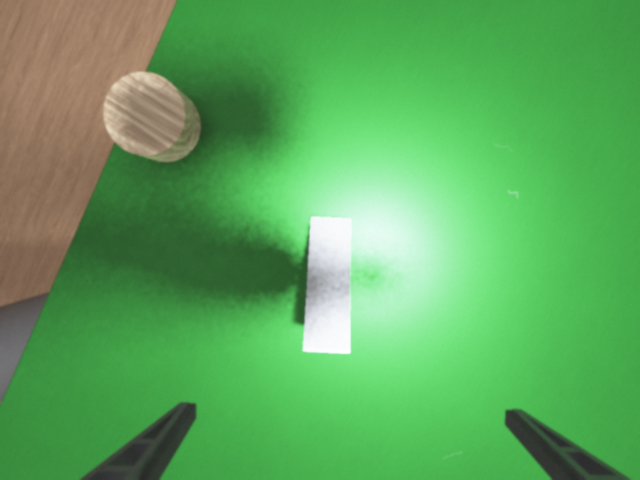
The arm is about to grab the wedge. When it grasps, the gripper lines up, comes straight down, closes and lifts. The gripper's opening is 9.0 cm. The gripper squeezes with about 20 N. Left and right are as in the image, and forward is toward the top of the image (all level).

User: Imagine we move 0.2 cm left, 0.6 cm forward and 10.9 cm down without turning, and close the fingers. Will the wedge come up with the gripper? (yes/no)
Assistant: yes

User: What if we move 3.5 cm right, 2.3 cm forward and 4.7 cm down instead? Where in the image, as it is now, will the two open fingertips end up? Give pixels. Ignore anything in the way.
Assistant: [317, 294] and [530, 298]

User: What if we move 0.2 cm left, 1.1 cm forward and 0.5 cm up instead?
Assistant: [181, 382] and [507, 388]
